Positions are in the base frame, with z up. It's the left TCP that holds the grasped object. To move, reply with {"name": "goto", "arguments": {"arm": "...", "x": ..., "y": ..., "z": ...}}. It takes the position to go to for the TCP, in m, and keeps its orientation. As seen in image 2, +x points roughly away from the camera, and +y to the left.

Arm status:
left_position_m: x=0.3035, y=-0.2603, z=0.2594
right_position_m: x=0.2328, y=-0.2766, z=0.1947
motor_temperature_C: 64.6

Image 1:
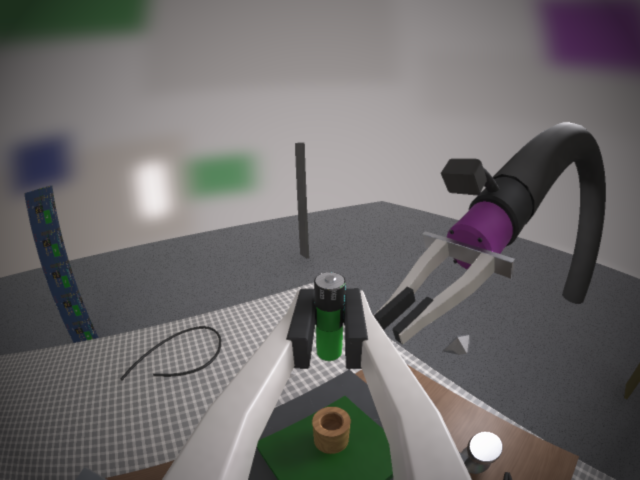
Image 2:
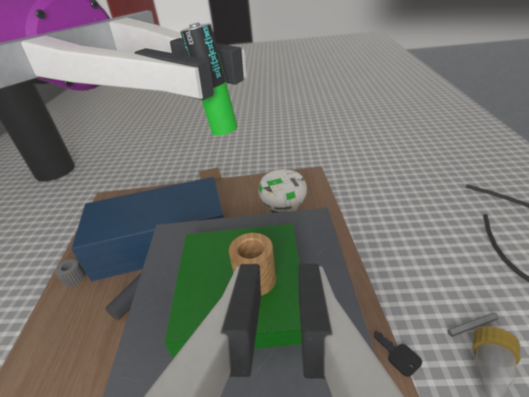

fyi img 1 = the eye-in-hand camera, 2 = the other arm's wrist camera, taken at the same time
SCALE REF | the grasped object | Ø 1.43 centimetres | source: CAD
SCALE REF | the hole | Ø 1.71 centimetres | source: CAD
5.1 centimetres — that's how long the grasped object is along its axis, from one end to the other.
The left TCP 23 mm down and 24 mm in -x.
{"name": "goto", "arguments": {"arm": "left", "x": 0.2795, "y": -0.2603, "z": 0.2364}}

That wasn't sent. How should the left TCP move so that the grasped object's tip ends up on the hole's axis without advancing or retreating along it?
{"name": "goto", "arguments": {"arm": "left", "x": 0.2987, "y": -0.2645, "z": 0.2594}}
